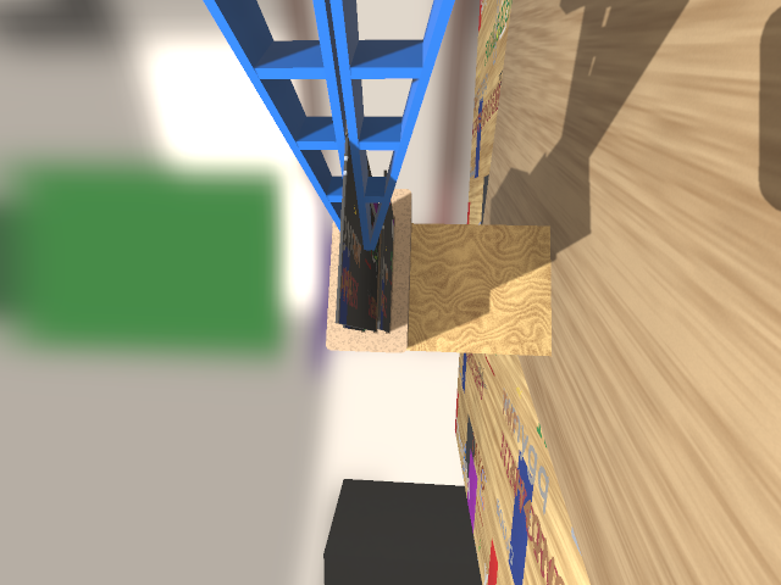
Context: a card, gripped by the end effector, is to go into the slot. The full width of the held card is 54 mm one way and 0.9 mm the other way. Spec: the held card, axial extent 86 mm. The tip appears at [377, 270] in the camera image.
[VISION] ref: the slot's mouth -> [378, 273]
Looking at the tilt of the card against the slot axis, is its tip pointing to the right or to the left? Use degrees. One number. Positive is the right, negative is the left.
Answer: -0.1
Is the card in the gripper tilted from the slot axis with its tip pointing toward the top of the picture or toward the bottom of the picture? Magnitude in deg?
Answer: 0.0°
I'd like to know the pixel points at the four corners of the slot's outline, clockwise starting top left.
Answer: [379, 219], [382, 219], [377, 329], [374, 329]
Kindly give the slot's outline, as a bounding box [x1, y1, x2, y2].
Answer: [374, 219, 382, 329]
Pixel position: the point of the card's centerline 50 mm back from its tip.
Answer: [363, 242]
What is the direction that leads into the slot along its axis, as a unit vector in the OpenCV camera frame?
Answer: [0.05, 0.12, 0.99]
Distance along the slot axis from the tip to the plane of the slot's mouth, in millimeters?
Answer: Hard to tell when looking along the axis: roughly 0 to 13 mm. A look from the side would help.
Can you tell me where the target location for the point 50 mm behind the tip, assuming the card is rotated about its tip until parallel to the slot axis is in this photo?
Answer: [363, 242]
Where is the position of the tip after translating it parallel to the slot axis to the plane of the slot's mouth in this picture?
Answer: [378, 273]
